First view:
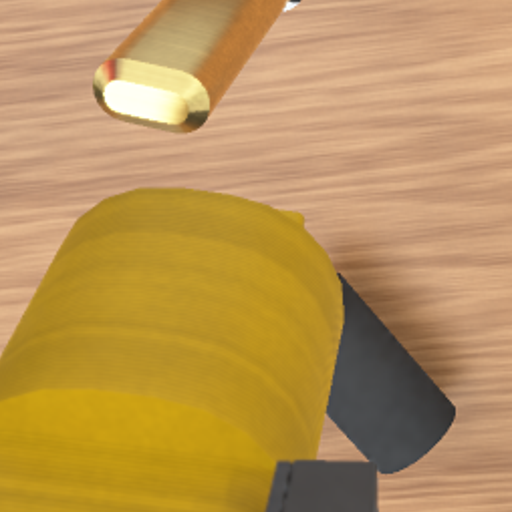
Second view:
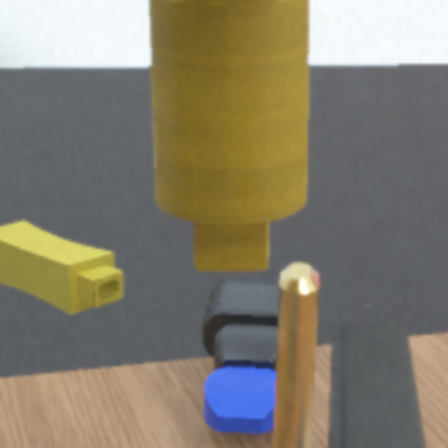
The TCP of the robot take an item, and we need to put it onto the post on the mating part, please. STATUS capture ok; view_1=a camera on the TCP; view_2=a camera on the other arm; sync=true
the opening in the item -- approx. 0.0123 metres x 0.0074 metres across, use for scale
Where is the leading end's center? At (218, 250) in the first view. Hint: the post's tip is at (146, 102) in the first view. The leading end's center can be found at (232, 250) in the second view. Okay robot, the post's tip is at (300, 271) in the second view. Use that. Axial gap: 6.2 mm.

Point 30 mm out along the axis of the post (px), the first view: (33, 241)
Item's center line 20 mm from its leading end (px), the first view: (176, 366)
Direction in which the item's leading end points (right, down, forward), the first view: [0.02, -0.55, 0.83]
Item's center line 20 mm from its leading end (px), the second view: (231, 124)
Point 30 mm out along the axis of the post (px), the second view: (309, 88)
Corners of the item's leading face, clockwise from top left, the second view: (198, 231), (267, 231), (268, 271), (193, 271)
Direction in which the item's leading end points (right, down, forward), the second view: [-0.02, 0.92, 0.39]
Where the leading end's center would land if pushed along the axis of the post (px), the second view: (231, 288)
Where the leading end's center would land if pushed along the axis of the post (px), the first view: (234, 222)

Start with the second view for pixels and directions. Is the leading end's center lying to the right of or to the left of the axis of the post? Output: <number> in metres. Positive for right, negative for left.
-0.0108

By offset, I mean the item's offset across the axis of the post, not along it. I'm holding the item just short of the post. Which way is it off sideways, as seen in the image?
Left.

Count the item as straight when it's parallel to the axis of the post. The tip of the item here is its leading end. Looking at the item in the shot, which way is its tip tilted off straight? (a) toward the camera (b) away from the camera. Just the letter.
b

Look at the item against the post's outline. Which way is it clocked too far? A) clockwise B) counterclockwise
B

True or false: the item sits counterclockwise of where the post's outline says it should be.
True.

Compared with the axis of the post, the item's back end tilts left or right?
Left

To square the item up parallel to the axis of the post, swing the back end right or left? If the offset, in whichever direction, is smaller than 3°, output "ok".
ok

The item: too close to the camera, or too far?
Too close

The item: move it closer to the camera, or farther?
Farther

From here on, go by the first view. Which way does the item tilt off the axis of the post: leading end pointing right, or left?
Left

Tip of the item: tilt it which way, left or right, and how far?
4° to the right
